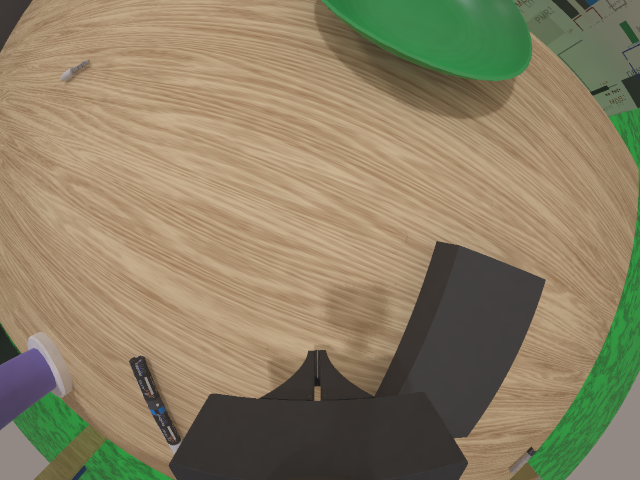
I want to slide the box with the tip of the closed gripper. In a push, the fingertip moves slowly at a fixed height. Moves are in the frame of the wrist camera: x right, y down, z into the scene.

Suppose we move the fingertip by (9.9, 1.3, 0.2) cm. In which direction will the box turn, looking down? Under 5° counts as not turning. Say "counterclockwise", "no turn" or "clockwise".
no turn

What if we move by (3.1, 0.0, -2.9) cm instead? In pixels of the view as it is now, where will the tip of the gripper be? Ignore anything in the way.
(375, 376)

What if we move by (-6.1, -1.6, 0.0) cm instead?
(222, 326)

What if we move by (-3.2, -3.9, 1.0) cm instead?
(267, 291)

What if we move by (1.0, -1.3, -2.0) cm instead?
(335, 348)

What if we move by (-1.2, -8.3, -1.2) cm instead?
(293, 218)
